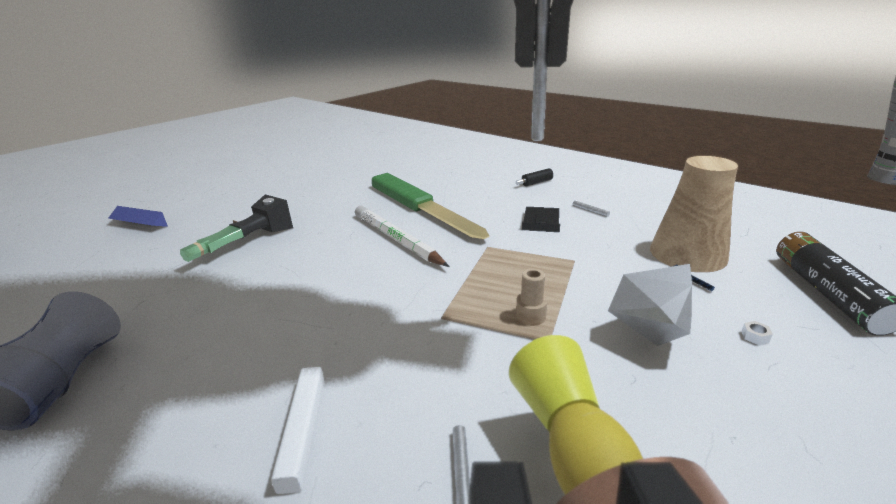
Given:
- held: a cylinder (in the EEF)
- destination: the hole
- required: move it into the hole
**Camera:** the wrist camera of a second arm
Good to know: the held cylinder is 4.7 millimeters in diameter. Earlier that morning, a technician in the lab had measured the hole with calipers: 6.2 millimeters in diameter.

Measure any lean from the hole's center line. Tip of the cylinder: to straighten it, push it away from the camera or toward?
Toward

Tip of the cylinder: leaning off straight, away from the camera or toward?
Away

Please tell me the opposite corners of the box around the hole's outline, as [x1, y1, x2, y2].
[526, 270, 540, 277]

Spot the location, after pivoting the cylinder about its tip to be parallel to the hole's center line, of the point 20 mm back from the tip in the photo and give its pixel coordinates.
(540, 85)

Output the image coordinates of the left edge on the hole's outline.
(526, 273)

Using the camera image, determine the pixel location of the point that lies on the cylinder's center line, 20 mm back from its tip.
(539, 85)

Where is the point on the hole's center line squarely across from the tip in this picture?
(542, 139)

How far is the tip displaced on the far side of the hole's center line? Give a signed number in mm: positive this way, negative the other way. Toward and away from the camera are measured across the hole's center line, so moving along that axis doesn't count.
0

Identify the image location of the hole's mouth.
(533, 273)

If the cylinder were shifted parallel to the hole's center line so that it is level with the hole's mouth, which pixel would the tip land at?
(529, 273)

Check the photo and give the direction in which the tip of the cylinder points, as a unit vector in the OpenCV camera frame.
[0.06, 0.85, 0.52]

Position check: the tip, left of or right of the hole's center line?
left

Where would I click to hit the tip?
(537, 139)
